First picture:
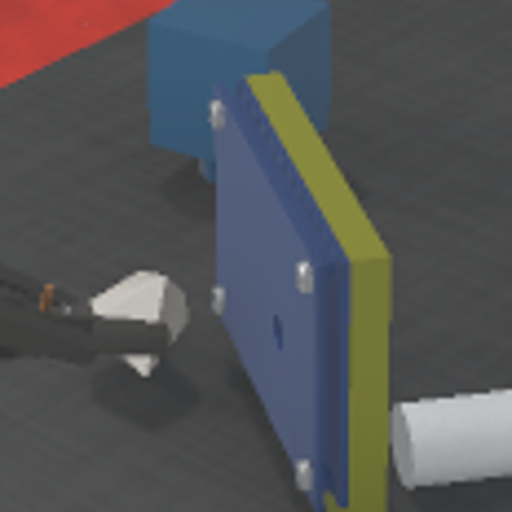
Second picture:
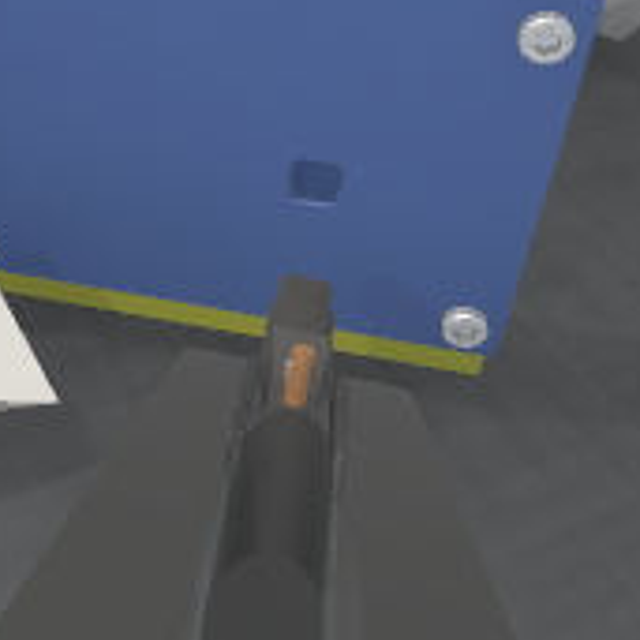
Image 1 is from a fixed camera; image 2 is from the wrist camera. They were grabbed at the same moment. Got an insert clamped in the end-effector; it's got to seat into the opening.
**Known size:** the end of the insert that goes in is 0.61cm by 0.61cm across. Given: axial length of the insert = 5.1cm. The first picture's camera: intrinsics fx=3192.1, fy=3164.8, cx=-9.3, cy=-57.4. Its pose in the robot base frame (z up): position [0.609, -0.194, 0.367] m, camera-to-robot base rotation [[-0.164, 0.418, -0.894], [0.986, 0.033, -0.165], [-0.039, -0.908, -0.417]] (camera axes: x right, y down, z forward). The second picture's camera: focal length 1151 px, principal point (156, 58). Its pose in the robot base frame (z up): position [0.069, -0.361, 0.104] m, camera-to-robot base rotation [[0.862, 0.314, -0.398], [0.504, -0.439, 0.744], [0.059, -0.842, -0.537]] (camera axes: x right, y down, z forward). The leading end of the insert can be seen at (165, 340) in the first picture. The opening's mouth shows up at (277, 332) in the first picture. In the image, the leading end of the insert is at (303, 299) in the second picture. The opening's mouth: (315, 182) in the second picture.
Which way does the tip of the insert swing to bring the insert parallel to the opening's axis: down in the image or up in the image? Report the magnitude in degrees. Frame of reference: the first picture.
up, 11.9°

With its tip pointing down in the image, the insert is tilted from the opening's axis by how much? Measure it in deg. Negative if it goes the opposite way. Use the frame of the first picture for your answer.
11.9
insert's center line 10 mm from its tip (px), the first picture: (120, 336)
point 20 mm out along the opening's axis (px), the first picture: (185, 344)
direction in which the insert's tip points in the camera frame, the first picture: [0.97, 0.11, 0.22]
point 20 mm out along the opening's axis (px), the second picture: (304, 284)
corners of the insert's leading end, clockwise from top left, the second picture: (281, 270), (334, 281), (325, 327), (273, 316)
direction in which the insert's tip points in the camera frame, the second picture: [0.18, -0.31, 0.93]
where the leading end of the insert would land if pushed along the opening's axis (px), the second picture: (317, 173)
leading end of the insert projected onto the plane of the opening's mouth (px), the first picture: (277, 325)

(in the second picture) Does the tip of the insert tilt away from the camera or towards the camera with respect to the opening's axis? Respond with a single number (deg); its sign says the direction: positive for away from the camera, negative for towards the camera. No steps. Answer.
13.5

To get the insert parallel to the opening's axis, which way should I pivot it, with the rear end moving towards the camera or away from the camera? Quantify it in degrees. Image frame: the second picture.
away, 13.5°
